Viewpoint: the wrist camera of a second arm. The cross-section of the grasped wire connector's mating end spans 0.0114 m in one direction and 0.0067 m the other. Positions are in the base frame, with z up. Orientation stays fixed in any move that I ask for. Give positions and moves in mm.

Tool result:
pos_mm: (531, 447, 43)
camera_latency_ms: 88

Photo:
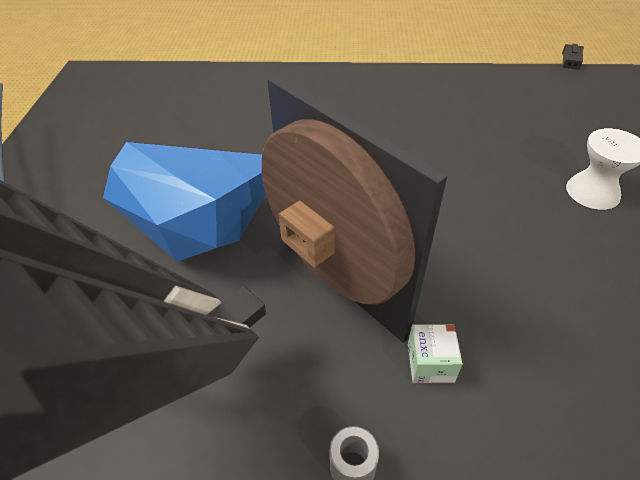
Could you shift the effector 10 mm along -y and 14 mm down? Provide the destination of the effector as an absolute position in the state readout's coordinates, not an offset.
(531, 437, 29)
